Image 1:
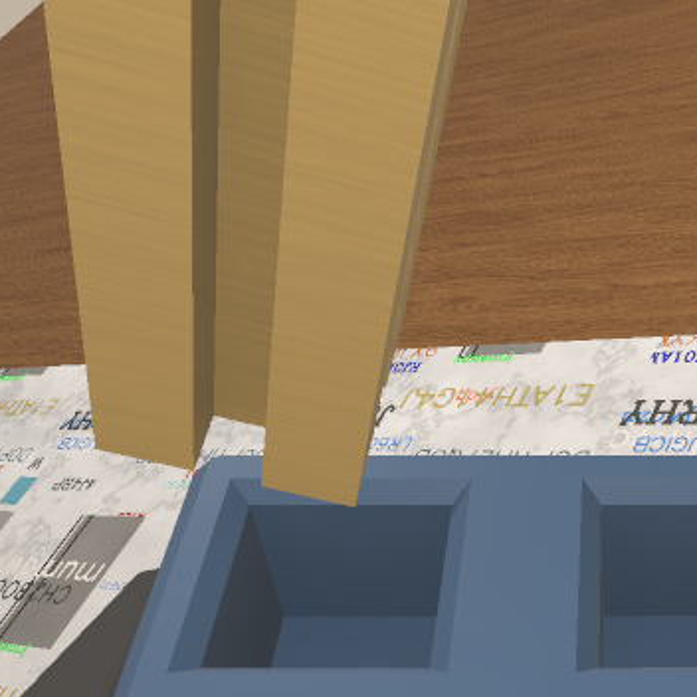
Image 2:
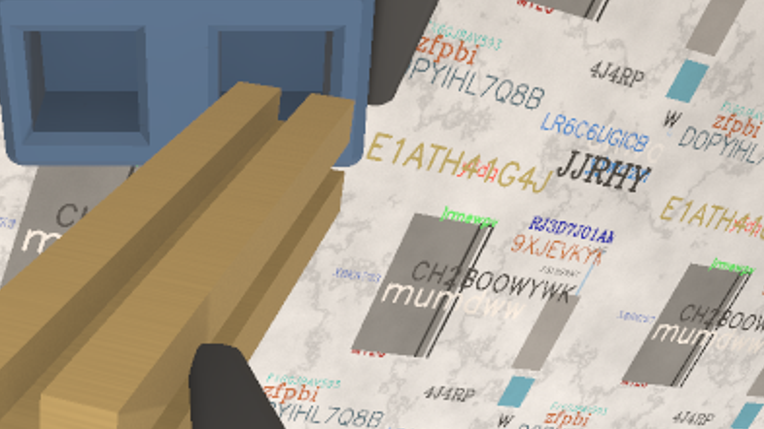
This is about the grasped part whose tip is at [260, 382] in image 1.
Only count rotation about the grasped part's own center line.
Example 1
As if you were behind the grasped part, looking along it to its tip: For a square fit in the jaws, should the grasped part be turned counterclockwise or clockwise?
counterclockwise

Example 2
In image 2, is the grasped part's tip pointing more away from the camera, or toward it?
away
